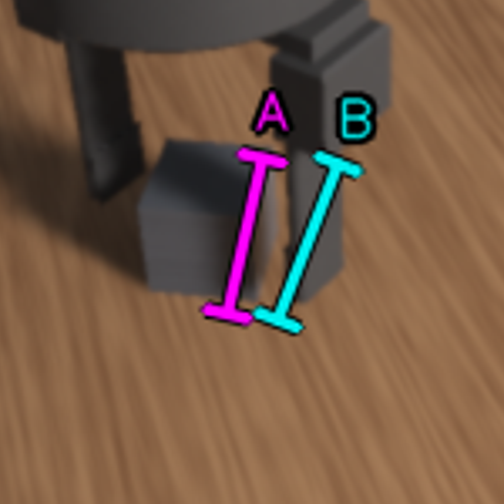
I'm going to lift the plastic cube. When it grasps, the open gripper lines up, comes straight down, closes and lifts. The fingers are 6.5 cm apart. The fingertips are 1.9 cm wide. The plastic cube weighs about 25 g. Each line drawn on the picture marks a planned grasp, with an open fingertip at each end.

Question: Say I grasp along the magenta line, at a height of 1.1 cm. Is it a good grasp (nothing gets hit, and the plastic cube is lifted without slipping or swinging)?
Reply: Yes
